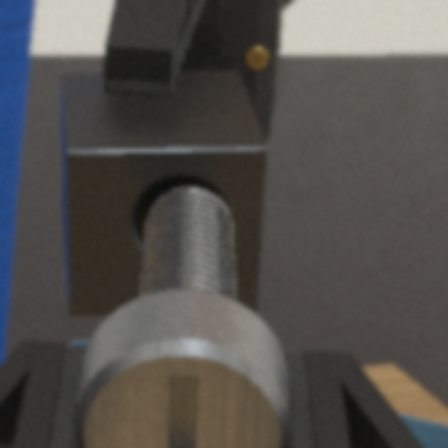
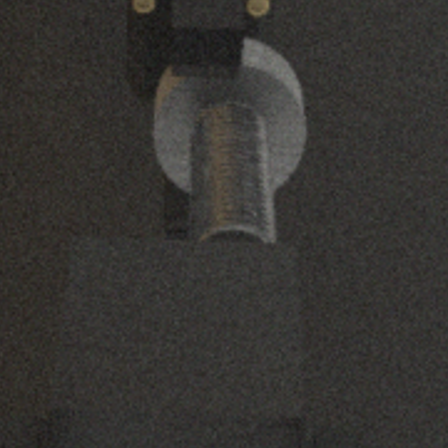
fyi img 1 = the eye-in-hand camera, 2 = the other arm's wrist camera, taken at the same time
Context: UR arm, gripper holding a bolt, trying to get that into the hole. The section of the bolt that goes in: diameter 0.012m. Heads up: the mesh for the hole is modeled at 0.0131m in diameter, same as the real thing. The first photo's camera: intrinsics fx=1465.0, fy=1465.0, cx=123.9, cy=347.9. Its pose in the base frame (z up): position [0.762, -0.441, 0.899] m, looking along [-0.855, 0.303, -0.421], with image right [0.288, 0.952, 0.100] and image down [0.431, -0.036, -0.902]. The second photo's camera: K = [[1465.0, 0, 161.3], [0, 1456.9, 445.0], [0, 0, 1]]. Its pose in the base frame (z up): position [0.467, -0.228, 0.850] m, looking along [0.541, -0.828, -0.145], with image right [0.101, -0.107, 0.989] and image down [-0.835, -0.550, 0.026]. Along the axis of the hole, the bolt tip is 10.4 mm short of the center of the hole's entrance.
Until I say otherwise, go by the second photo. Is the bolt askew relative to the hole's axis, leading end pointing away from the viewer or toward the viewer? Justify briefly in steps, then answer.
Leading end at (233, 266)
50 mm back along its center line: (228, 104)
If it were straight, that would be at (231, 69)
The difference has a component of 34.2 px away from the viewer
At about 5.72 px/mm, that's 34.2 / 5.72 = 6.0 mm
Its rear end leans asin(6.0 / 50) = 7° that way, so its leading end points toward the viewer
Final answer: Toward
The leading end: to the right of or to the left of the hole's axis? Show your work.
Leading end at (233, 266), hole at (199, 316)
Gap along the axis ≈ 10.4 mm
Pushed straight in, it lands at (233, 317)
Its miss has a component of 33.9 px to the right
Scale that way ≈ 8.09 px/mm
Offset = 33.9 / 8.09 = 4.2 mm
Final answer: Right
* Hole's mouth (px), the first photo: (180, 220)
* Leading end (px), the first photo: (189, 225)
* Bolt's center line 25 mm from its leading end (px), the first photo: (186, 318)
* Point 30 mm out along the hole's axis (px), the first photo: (204, 325)
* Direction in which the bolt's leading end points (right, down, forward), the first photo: [0.05, -0.51, 0.86]
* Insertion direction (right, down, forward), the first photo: [-0.07, -0.51, 0.86]
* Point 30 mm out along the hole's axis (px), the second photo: (202, 180)
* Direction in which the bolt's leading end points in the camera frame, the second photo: [-0.02, 0.61, -0.80]
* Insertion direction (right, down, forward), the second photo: [-0.03, 0.70, -0.72]
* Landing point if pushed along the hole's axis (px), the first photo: (181, 193)
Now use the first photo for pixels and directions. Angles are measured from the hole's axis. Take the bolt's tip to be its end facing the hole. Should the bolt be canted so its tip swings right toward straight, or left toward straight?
Left
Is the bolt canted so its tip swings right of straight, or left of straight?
Right
